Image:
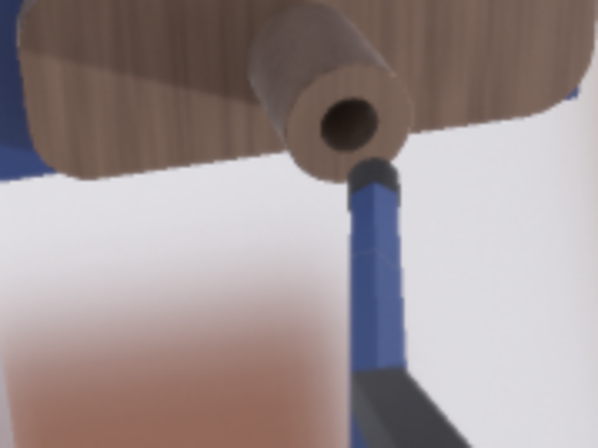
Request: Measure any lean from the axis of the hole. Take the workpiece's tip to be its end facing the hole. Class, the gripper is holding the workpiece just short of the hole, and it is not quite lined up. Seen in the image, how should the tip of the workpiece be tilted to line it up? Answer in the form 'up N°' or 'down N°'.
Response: down 4°

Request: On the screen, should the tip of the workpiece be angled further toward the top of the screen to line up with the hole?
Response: No

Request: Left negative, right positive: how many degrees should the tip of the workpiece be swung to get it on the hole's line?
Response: -14°

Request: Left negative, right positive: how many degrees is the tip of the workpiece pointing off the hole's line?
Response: 14°

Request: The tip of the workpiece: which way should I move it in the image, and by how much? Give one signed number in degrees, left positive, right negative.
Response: 14°

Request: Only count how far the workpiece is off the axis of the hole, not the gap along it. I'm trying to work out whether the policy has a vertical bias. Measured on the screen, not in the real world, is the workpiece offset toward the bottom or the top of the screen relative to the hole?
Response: Bottom

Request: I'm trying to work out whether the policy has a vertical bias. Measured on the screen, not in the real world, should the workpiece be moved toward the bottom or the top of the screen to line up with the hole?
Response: Top
